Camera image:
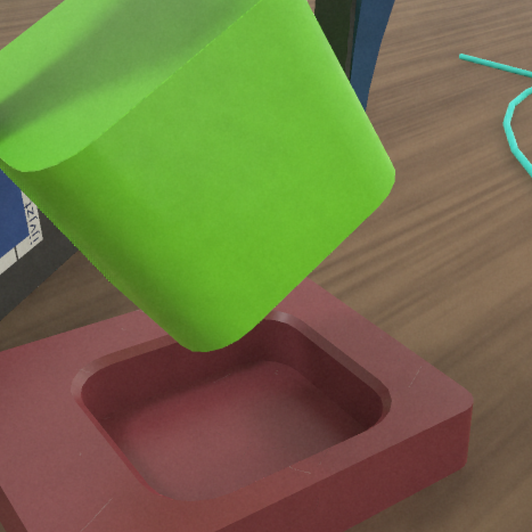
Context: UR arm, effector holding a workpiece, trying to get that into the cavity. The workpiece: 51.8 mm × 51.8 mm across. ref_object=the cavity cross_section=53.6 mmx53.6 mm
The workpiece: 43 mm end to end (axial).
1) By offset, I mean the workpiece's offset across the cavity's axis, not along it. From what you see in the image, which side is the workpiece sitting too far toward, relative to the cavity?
The right
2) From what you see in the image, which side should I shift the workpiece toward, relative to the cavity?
The left
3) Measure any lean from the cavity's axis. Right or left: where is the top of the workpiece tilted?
left
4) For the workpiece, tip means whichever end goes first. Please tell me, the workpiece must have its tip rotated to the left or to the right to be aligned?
To the left.
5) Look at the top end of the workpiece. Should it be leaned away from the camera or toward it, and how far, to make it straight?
Away from the camera, 13 degrees
